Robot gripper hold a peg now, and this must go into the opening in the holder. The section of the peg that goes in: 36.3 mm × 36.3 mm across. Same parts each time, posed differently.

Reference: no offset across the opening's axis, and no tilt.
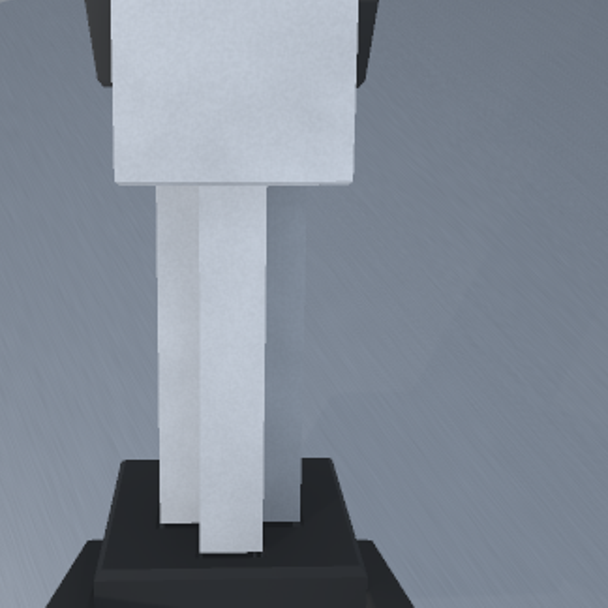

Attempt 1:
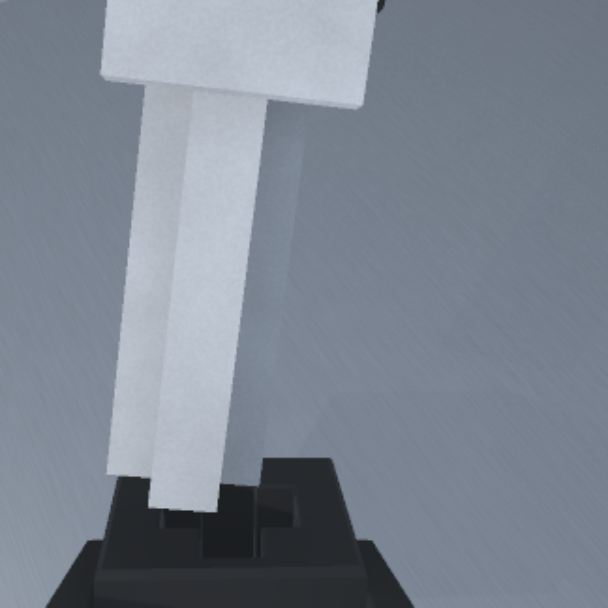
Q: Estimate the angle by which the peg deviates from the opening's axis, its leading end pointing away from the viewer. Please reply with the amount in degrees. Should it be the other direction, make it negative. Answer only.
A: -1
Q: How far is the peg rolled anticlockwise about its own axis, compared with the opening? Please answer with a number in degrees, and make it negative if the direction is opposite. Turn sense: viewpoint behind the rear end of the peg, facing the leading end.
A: 1
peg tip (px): (183, 461)

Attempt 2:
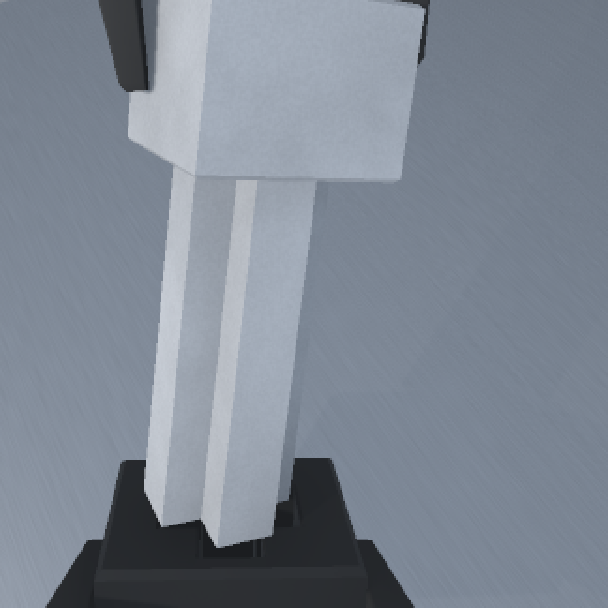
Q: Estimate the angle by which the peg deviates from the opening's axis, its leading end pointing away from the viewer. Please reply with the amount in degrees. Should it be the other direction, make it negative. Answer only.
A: 1
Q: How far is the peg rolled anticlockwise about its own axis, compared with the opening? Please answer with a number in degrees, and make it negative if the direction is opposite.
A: 23
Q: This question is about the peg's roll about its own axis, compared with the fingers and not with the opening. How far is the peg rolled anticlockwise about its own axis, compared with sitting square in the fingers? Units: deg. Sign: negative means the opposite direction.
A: 22
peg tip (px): (216, 494)

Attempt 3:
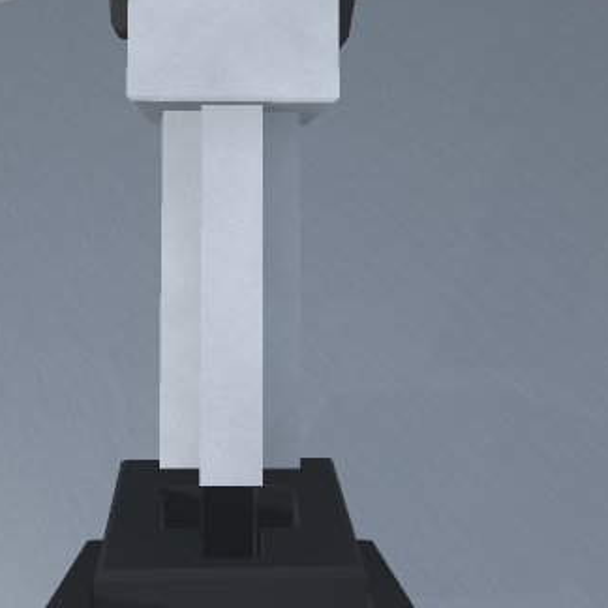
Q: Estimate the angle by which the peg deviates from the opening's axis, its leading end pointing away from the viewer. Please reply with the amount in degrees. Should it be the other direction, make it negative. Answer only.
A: -12
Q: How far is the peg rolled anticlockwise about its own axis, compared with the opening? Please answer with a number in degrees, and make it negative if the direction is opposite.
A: 0
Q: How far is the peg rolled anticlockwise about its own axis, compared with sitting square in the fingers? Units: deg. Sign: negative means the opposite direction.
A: 0
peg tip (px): (229, 456)

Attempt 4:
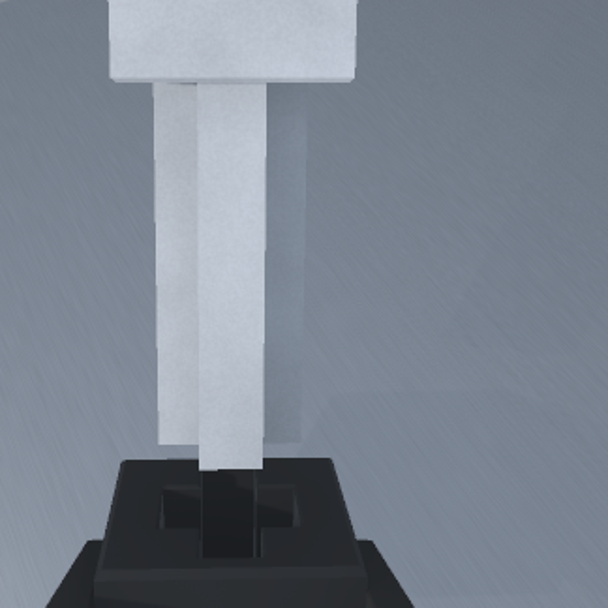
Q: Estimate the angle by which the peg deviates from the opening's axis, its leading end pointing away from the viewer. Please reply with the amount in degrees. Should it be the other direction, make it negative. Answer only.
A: 0
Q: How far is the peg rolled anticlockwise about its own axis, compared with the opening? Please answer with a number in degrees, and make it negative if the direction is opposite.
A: 0
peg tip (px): (229, 427)

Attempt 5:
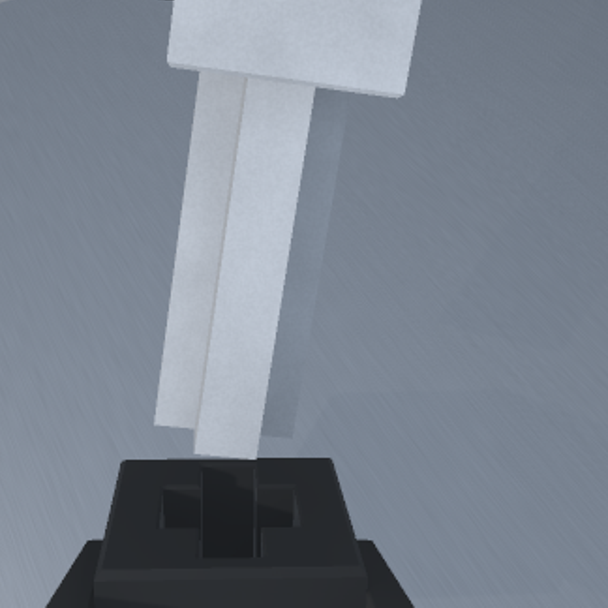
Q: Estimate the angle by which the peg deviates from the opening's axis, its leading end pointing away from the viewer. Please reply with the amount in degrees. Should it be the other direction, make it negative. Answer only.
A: 1
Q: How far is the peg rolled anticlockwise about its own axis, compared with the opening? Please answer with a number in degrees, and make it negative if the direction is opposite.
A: 1
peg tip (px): (222, 415)

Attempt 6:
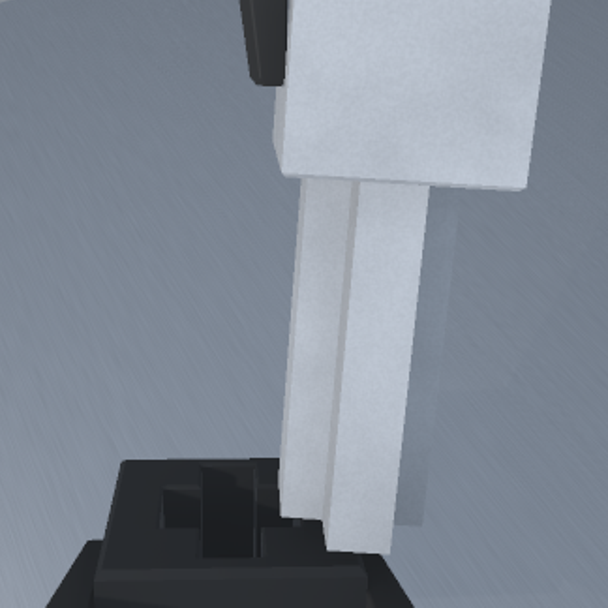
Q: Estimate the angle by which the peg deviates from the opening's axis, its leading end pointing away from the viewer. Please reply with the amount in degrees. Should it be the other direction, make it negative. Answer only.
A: 1
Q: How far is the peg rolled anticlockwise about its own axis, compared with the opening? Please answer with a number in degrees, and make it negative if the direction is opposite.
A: -3
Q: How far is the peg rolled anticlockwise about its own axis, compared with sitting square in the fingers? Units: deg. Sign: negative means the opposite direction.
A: -13
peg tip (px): (347, 501)

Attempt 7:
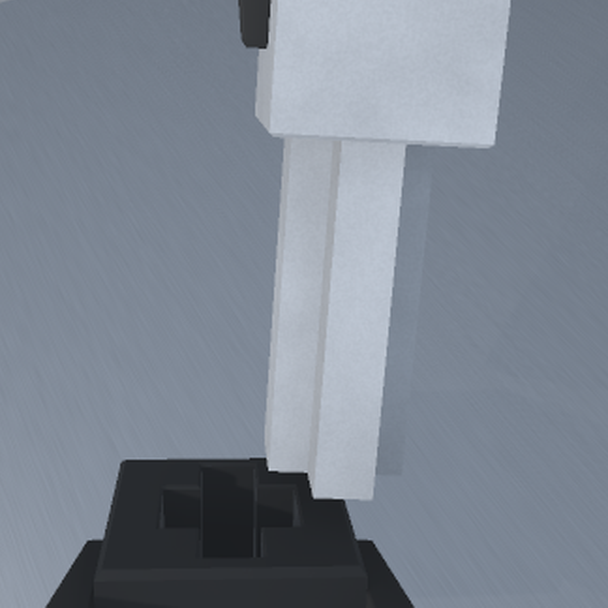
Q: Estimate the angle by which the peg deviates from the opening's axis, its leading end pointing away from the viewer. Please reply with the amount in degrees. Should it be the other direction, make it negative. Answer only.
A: 0
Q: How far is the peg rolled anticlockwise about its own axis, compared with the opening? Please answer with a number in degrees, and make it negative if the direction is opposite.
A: 0
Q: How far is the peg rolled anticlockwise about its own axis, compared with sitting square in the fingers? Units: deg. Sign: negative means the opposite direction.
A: 0
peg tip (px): (330, 456)
